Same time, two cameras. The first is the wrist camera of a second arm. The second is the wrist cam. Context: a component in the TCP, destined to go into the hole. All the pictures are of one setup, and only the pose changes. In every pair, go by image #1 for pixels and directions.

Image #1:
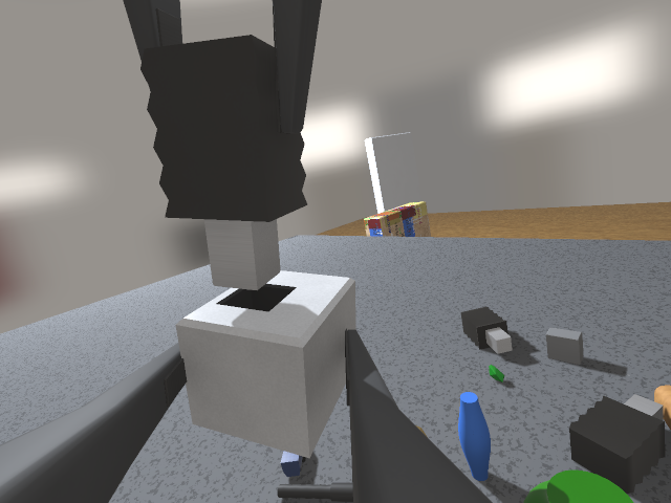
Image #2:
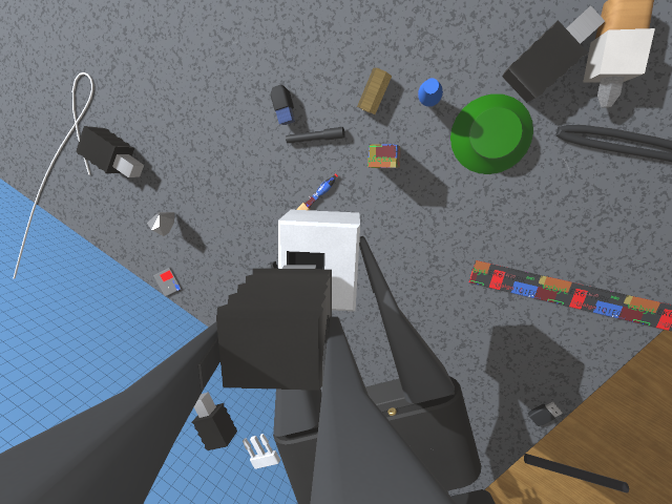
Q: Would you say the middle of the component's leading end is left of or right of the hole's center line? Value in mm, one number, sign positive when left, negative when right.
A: 2.8

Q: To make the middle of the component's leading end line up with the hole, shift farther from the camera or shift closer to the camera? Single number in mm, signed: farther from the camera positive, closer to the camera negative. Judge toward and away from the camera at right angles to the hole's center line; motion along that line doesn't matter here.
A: 1.5

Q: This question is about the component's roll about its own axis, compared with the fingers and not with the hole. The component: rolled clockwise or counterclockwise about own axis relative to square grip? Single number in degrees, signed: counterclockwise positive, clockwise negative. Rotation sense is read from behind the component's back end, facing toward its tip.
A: 0

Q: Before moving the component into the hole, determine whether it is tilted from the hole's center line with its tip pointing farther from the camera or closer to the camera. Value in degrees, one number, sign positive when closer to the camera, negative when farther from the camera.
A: 0

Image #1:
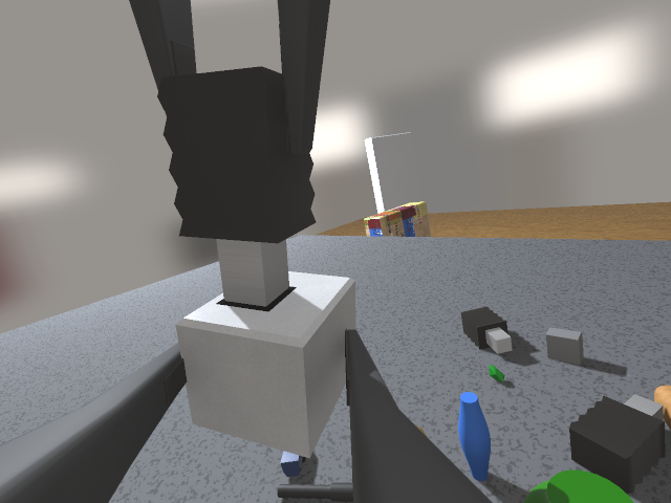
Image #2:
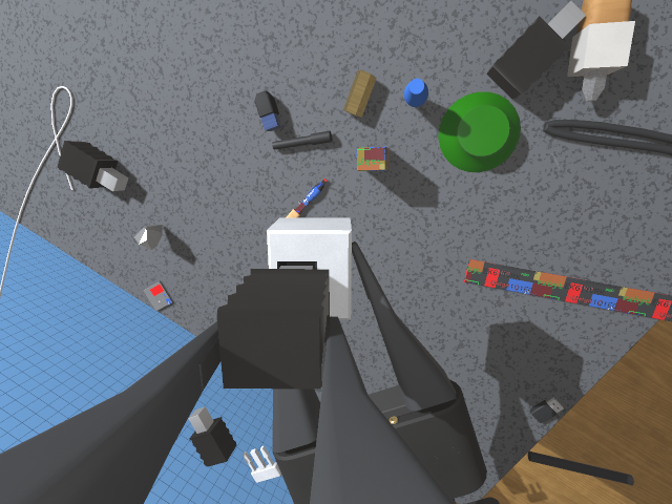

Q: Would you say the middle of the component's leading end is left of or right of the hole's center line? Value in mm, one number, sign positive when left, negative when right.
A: 0.0

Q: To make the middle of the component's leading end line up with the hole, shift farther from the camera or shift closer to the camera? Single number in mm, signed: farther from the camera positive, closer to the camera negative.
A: 0.0

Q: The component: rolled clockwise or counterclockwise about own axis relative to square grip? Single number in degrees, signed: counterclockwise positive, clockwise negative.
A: 0

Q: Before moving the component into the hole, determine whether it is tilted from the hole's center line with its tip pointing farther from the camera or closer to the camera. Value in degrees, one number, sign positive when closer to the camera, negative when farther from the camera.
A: 0

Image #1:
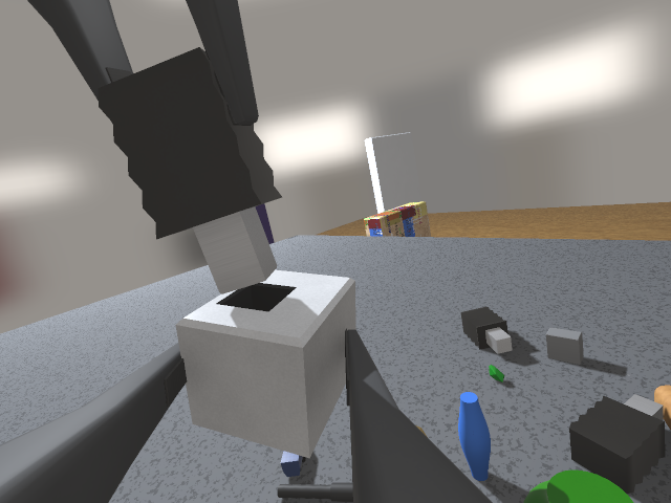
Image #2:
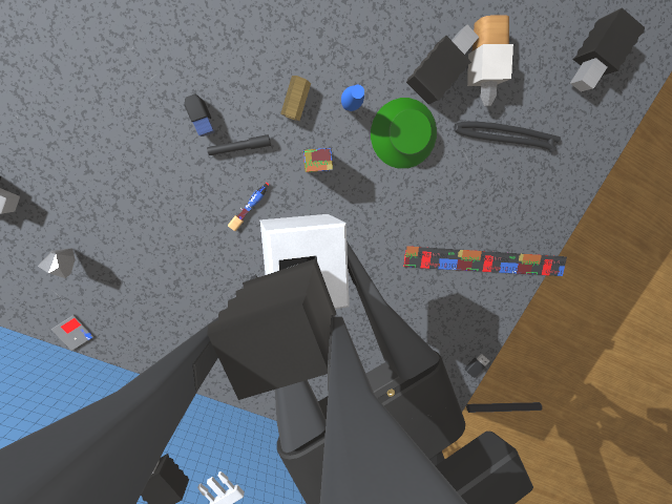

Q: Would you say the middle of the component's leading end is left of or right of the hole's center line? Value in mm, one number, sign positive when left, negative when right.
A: 2.0

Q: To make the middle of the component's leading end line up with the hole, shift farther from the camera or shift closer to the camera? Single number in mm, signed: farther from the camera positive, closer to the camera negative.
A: -1.1

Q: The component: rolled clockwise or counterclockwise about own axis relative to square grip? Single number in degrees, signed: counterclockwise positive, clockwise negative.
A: 19

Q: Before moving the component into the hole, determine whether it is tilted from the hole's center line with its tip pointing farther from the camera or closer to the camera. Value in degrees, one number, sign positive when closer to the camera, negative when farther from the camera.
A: 10

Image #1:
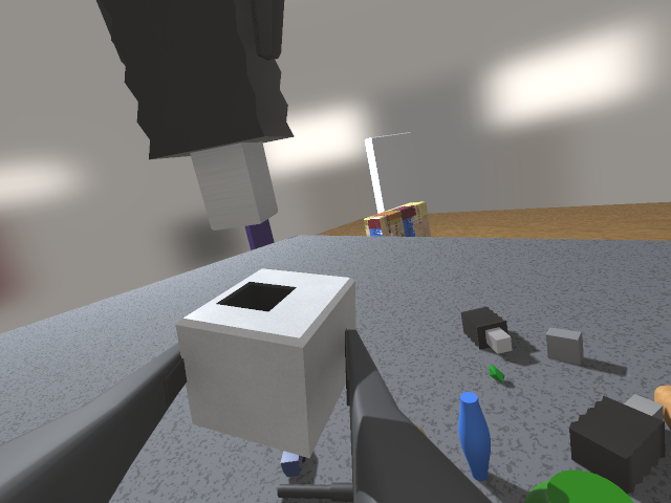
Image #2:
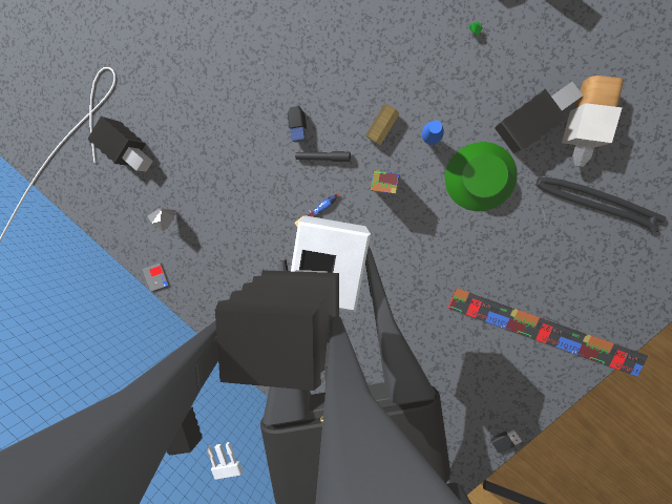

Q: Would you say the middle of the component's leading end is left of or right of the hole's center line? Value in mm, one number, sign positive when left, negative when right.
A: 1.3

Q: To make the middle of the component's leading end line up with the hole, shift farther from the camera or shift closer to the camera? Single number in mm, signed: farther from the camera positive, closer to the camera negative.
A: 1.6

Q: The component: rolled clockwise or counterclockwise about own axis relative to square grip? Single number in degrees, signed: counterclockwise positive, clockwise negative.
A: 0

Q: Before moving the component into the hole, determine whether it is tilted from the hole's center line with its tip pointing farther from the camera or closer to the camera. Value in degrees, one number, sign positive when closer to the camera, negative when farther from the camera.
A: 3

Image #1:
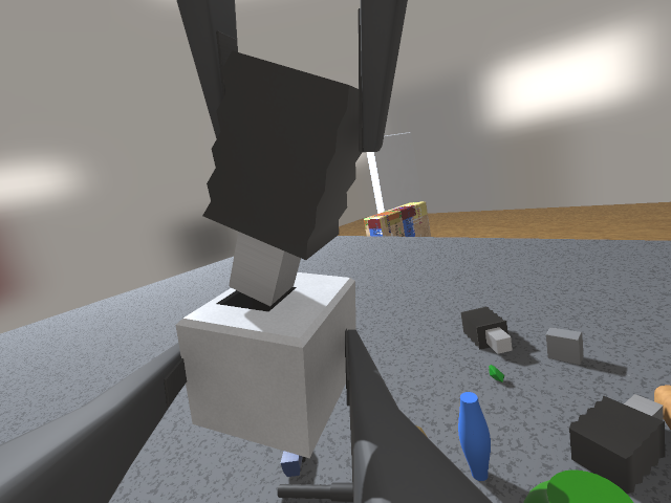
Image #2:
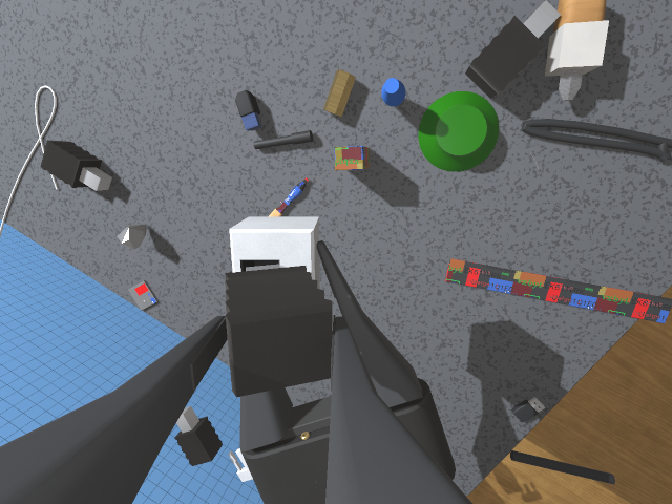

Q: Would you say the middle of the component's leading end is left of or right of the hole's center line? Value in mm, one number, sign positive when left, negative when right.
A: -1.7

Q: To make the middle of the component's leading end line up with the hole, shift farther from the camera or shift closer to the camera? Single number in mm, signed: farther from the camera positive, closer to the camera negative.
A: 0.8

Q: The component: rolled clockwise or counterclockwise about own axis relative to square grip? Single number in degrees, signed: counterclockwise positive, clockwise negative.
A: 0

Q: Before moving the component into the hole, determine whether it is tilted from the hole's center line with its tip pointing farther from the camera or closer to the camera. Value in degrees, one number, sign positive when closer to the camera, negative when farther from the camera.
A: -11

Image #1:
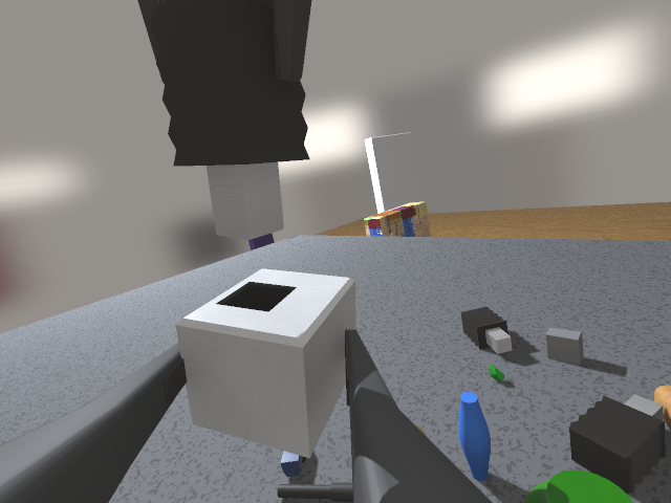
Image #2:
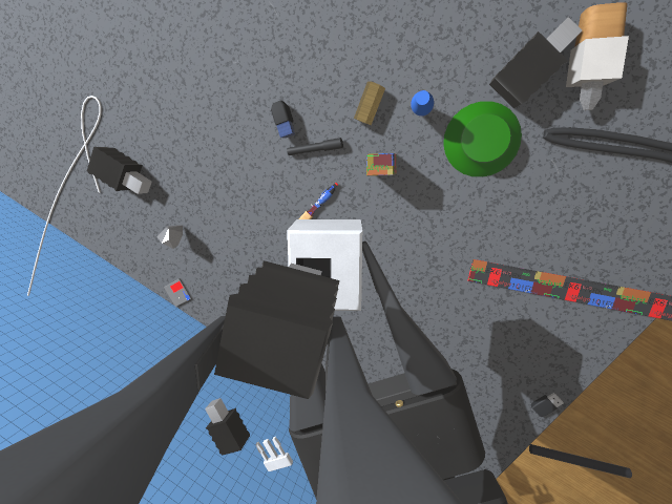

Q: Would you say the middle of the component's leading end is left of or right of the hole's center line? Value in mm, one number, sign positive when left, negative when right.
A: 0.5

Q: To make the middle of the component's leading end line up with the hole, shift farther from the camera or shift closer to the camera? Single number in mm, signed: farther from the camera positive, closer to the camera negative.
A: -5.1

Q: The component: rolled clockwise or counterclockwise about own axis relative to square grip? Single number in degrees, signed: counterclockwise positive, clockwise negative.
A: -14

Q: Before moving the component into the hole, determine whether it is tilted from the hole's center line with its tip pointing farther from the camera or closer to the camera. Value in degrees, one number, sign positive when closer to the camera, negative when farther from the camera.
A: 1
